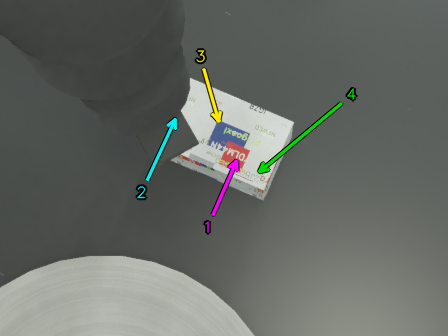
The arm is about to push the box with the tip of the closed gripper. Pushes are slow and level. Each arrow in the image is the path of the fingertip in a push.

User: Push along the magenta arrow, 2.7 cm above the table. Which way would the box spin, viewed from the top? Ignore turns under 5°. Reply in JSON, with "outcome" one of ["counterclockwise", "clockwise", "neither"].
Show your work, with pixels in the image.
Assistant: The push goes from (213, 214) to (236, 161).
In the image, it goes mostly up.
The center of mass is at (222, 138).
The push's line passes right of the center of mass.
Pushing up, right of the center of mass, turns it counterclockwise.
Answer: {"outcome": "counterclockwise"}
